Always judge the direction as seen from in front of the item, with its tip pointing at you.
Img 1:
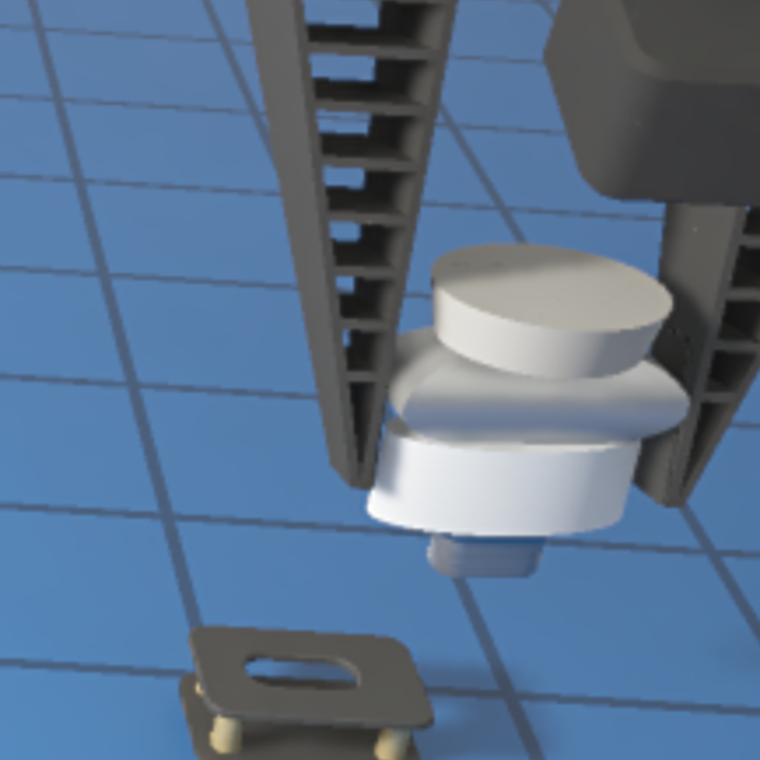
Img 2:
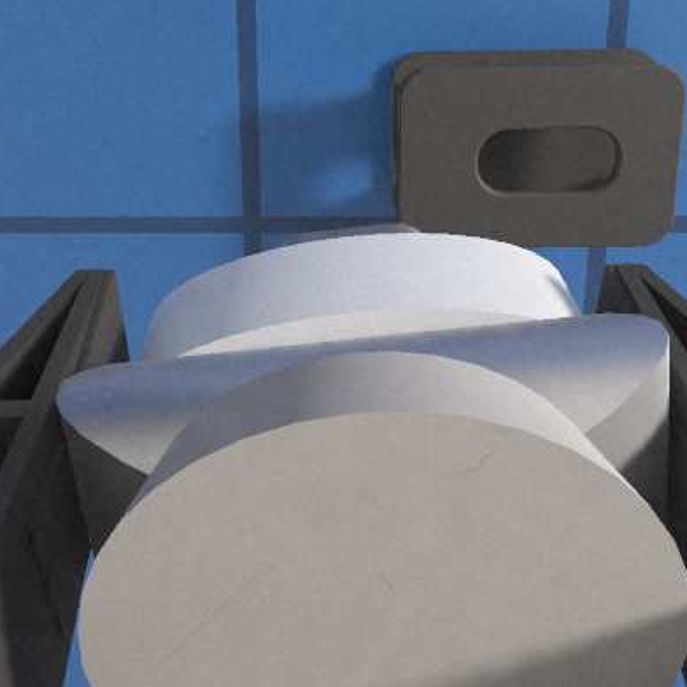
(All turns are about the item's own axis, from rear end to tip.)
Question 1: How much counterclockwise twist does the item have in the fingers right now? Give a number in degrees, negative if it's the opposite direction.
-6
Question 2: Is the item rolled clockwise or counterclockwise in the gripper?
Clockwise
